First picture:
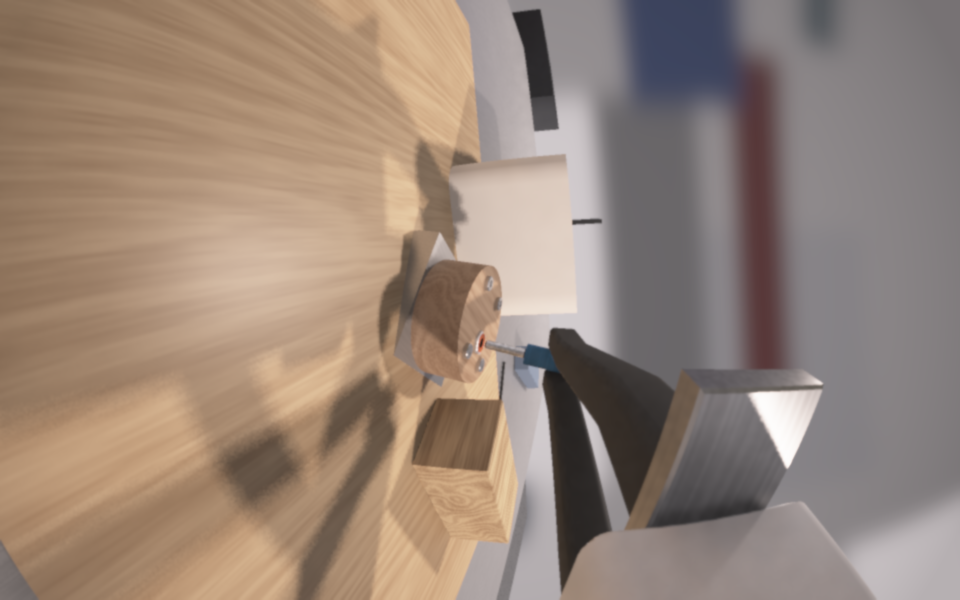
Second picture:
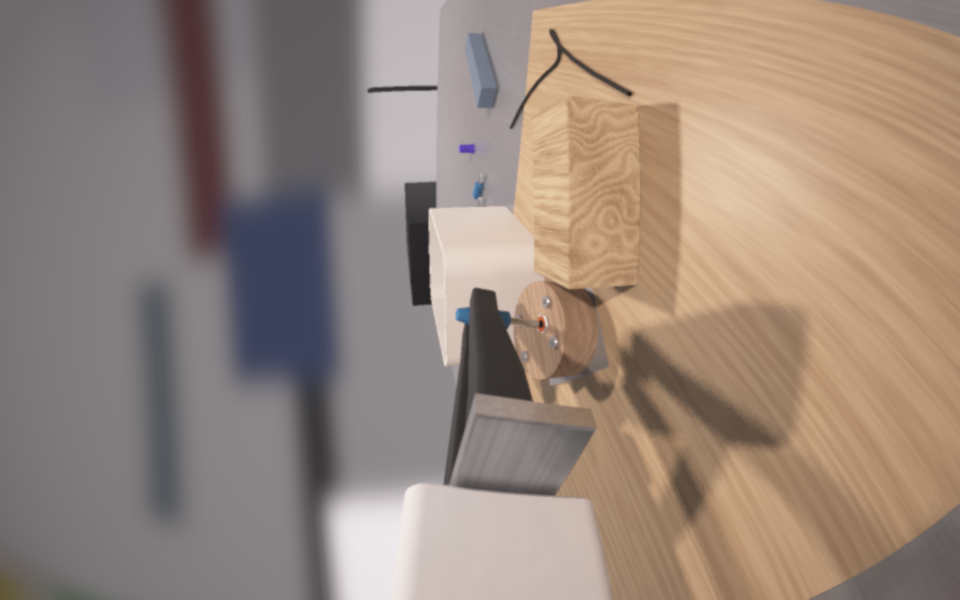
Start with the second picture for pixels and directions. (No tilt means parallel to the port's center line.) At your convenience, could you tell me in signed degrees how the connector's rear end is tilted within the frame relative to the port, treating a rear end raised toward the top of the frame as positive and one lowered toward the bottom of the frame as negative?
+7.2°
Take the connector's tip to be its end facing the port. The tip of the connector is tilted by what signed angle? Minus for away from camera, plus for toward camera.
+2.2°
